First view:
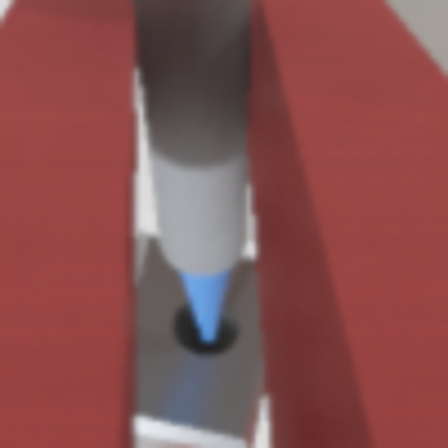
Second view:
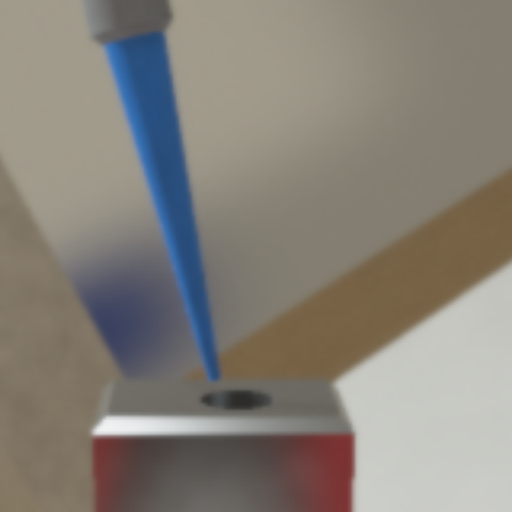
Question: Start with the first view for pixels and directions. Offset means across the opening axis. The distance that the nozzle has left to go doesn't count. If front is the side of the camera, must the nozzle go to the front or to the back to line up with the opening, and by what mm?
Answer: To the back, 2 mm.
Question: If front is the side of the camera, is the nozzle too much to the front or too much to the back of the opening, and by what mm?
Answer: Too much to the front, 2 mm.
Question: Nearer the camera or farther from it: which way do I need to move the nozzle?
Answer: Farther from it.
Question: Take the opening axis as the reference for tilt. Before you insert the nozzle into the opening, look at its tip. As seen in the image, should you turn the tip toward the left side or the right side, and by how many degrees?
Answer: The left side, 5 degrees
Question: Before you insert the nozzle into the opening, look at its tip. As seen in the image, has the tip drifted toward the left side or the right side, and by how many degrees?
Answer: The right side, 5 degrees
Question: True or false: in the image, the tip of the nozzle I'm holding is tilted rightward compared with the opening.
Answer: True
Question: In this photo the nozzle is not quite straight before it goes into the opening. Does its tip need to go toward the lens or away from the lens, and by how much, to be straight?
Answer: Toward the lens, 13°
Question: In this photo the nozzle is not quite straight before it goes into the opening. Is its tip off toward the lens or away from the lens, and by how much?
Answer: Away from the lens, 13°
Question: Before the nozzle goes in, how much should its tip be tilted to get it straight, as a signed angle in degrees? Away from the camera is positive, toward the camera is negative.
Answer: -13°
